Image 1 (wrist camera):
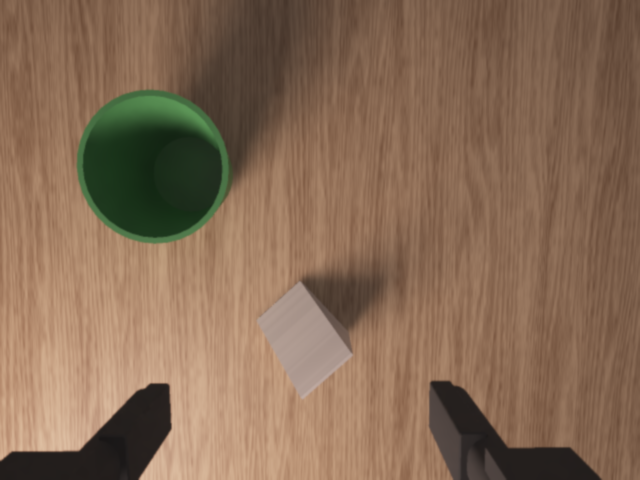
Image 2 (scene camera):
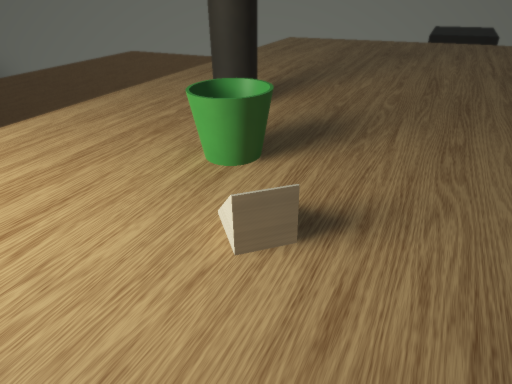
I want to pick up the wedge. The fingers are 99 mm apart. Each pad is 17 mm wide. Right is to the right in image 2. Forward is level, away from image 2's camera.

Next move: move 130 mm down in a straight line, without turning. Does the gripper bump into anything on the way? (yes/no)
no
